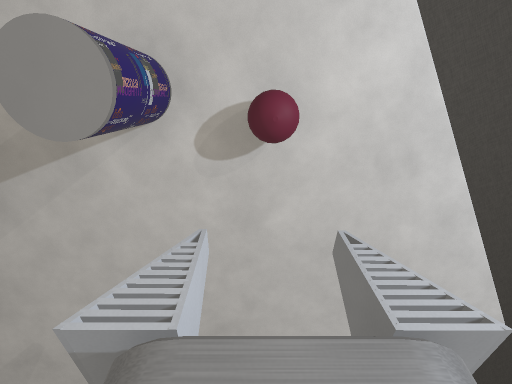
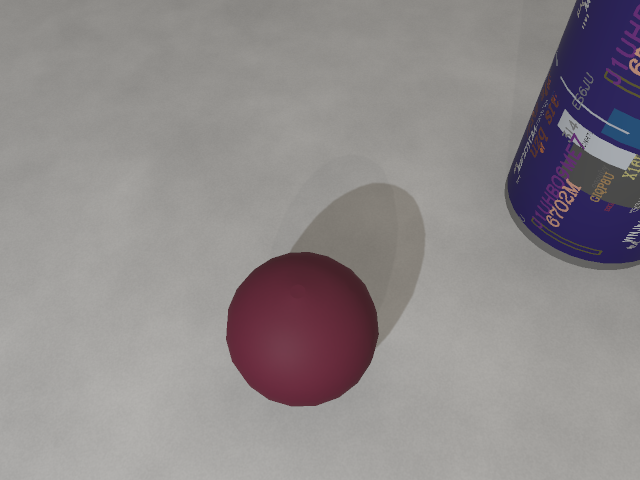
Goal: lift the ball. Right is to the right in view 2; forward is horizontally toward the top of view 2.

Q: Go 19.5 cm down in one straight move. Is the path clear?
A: No.
